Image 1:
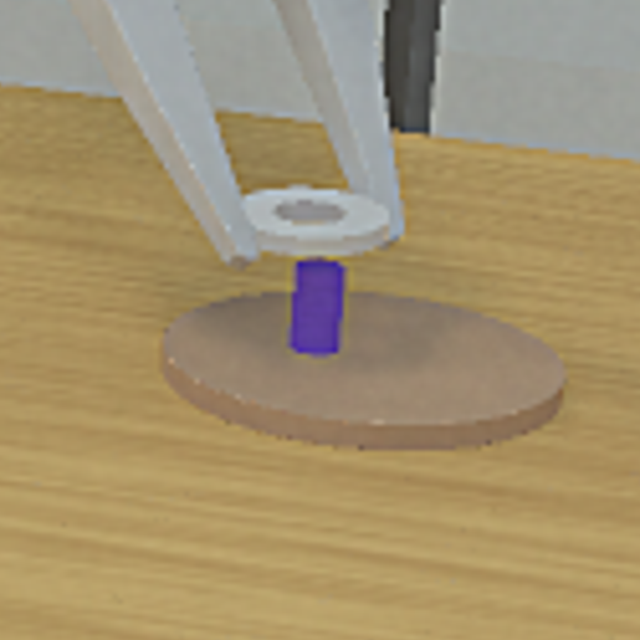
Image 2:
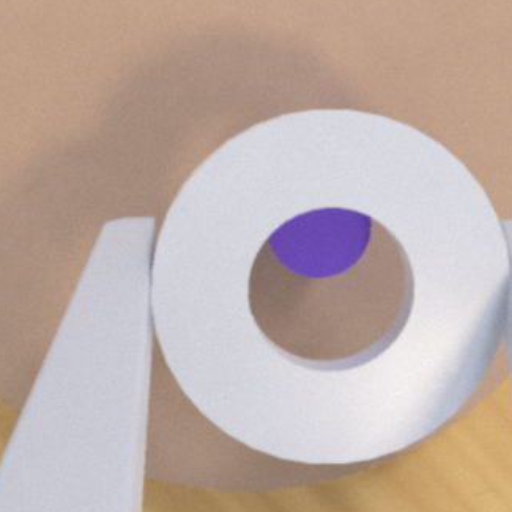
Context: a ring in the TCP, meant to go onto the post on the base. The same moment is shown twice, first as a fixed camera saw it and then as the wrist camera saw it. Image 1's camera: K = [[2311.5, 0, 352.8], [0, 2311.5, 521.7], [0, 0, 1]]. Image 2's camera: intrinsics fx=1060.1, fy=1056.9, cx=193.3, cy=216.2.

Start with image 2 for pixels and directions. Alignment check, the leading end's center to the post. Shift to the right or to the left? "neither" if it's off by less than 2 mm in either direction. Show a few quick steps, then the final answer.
Leading end at (325, 282), post at (318, 226)
Gap along the axis ≈ 8.5 mm
Pushed straight on, it lands at (319, 270)
Its miss has a component of 1.6 px to the right
Scale that way ≈ 7.33 px/mm
Offset = 1.6 / 7.33 = 0.2 mm
Answer: neither
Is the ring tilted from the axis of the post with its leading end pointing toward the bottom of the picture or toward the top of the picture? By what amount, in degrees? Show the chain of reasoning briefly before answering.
Leading end at (325, 282)
10 mm back along its center line: (336, 296)
If it were straight, that would be at (332, 297)
The difference has a component of 1.1 px toward the top of the picture
At about 8.17 px/mm, that's 1.1 / 8.17 = 0.1 mm
Its tail end leans asin(0.1 / 10) = 1° that way, so its leading end points toward the bottom of the picture
Answer: down, 1°
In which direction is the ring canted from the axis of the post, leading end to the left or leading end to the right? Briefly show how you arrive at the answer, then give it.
Leading end at (325, 282)
10 mm back along its center line: (336, 296)
If it were straight, that would be at (332, 297)
The difference has a component of 4.4 px to the right
At about 8.37 px/mm, that's 4.4 / 8.37 = 0.5 mm
Its tail end leans asin(0.5 / 10) = 3° that way, so its leading end points to the left
Answer: left
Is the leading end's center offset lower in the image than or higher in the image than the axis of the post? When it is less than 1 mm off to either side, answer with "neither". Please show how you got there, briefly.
Leading end at (325, 282), post at (318, 226)
Gap along the axis ≈ 8.5 mm
Pushed straight on, it lands at (319, 270)
Its miss has a component of 44.4 px toward the bottom of the picture
Scale that way ≈ 7.2 px/mm
Offset = 44.4 / 7.2 = 6.2 mm
Answer: lower
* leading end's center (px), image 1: (309, 231)
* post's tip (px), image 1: (320, 266)
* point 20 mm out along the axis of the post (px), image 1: (326, 196)
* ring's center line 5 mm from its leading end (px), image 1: (309, 214)
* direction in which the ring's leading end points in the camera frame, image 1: [-0.05, 0.90, 0.43]
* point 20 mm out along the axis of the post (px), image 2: (332, 249)
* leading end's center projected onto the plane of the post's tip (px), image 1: (306, 260)
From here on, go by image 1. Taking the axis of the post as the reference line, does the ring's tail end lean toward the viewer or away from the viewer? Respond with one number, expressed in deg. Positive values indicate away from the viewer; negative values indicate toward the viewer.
-2
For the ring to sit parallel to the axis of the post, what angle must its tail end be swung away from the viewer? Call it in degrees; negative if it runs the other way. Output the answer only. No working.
2
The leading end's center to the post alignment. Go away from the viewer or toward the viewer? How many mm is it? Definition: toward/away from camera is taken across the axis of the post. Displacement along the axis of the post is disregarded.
toward, 4.7 mm
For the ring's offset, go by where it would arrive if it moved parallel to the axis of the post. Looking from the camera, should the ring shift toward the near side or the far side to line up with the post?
Near side
